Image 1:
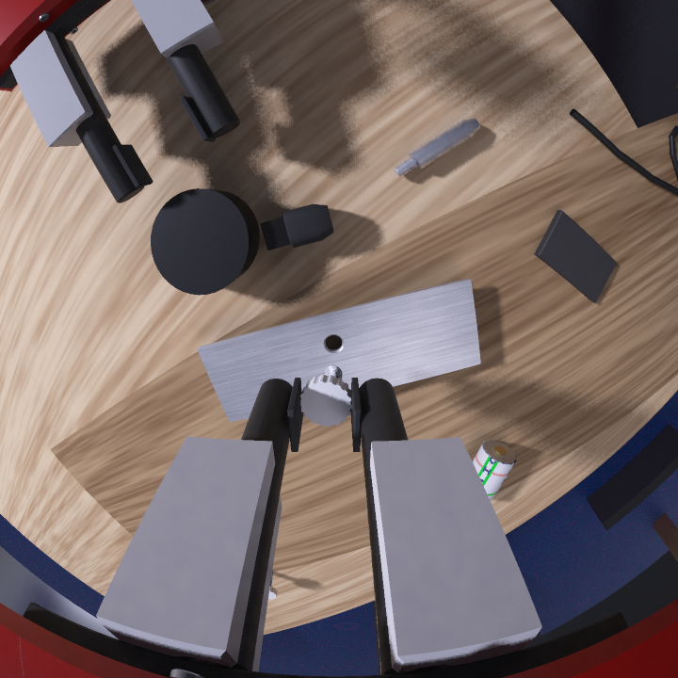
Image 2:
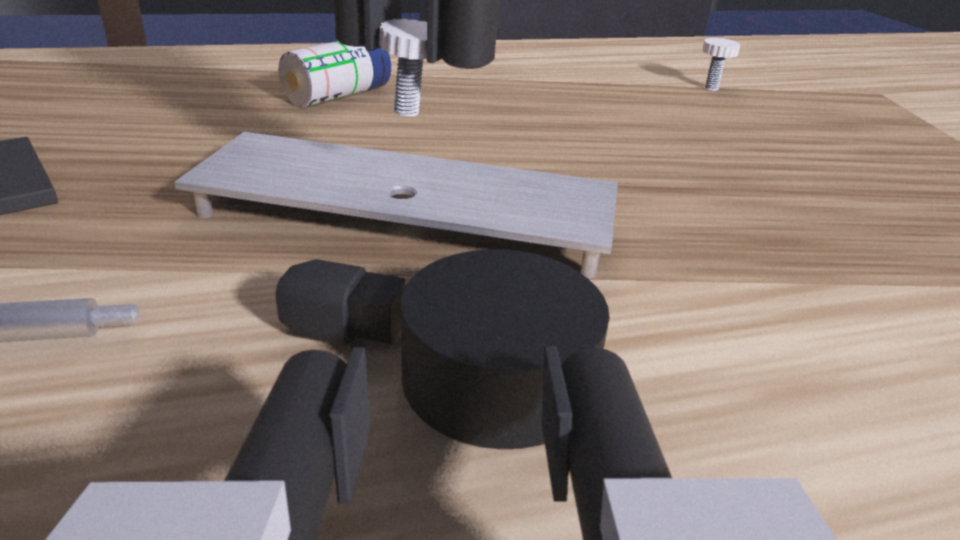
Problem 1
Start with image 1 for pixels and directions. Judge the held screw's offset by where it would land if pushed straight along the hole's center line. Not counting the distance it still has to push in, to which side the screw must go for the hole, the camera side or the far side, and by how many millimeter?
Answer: To the camera side, 3 mm.

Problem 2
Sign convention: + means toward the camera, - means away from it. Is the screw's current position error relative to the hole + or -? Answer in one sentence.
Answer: The error is -.

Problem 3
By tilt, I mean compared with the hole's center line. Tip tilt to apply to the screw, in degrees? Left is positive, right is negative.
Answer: +5.9°

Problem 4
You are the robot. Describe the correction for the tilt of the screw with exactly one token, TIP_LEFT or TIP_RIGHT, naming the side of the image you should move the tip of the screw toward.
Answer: TIP_LEFT

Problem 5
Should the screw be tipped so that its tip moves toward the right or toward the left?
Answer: Its tip should move toward the left.
